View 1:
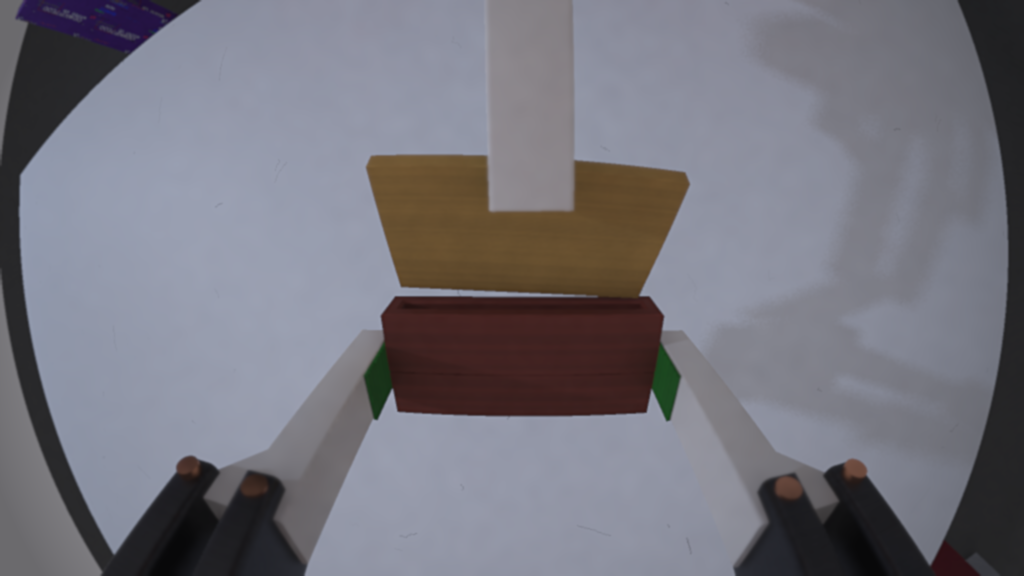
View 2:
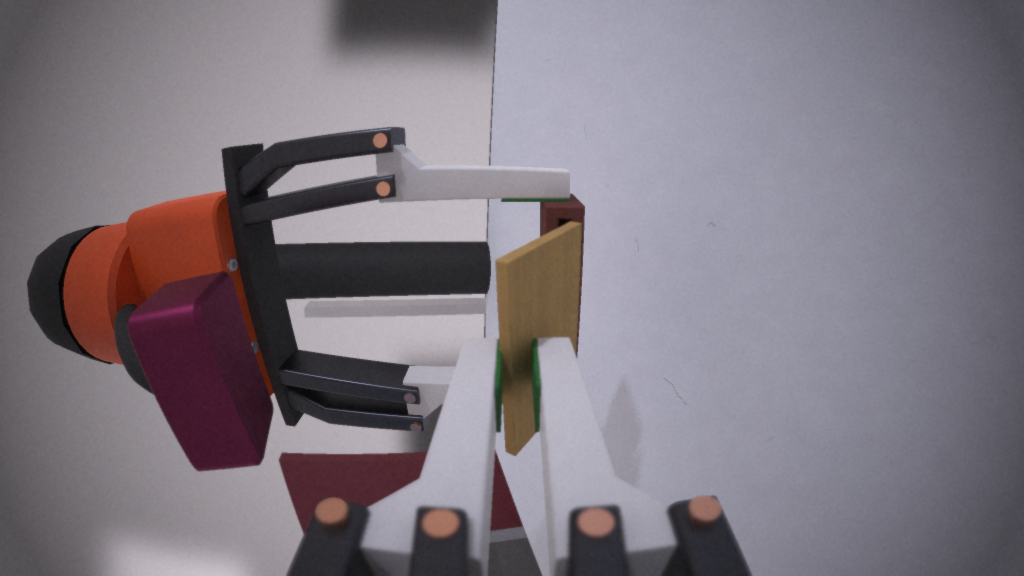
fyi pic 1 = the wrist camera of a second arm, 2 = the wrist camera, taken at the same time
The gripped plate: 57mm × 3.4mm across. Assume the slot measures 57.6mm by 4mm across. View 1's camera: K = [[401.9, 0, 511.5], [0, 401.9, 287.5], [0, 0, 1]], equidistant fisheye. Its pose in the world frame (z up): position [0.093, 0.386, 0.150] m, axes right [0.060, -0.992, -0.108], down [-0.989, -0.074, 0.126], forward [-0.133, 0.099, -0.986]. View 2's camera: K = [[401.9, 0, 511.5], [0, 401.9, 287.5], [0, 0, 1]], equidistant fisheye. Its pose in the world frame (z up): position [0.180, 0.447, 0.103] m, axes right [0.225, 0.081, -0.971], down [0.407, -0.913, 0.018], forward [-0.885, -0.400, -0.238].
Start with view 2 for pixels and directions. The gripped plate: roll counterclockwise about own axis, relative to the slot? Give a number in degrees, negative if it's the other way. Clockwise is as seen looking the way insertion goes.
0.0
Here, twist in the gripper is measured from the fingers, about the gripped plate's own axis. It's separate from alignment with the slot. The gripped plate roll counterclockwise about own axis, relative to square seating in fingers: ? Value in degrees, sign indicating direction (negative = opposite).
1.1
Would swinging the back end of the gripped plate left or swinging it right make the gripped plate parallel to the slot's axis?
Right
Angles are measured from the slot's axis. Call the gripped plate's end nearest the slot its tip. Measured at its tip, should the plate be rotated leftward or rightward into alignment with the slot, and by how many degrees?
Leftward, 32.8°
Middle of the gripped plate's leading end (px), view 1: x=520, y=287
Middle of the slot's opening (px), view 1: x=522, y=304
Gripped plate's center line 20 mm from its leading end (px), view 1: x=525, y=228
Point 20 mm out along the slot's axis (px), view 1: x=522, y=219
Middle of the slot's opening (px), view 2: x=562, y=310
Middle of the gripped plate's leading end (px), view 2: x=573, y=313
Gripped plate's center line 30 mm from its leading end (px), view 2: x=520, y=361
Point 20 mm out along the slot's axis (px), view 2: x=570, y=341
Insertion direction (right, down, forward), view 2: [0.01, -0.36, 0.93]
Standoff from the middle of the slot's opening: 0.32 cm
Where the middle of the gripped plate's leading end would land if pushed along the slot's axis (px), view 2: x=572, y=308
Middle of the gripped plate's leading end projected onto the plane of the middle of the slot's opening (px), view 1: x=520, y=300
